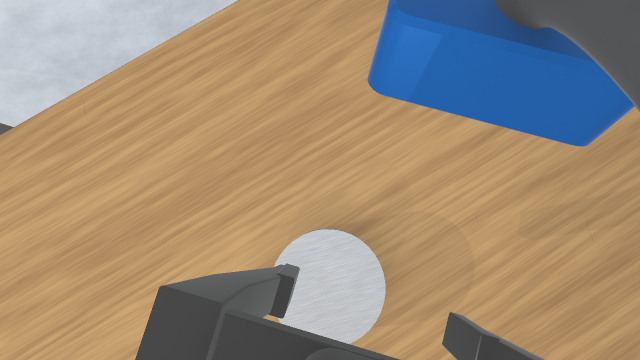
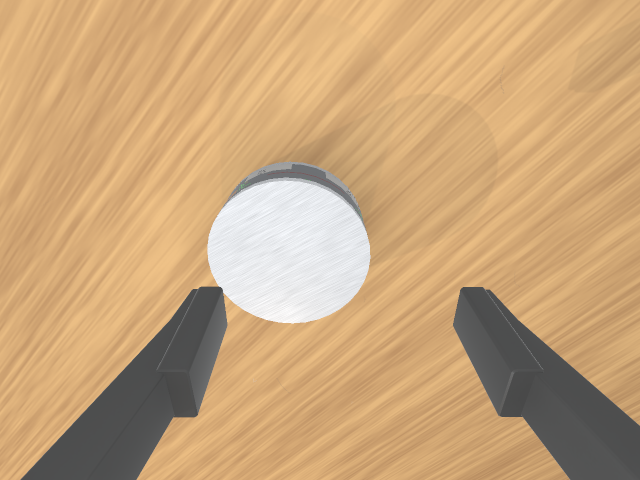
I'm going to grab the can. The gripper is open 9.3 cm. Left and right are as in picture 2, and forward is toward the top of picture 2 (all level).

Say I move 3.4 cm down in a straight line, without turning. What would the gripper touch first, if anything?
Nothing
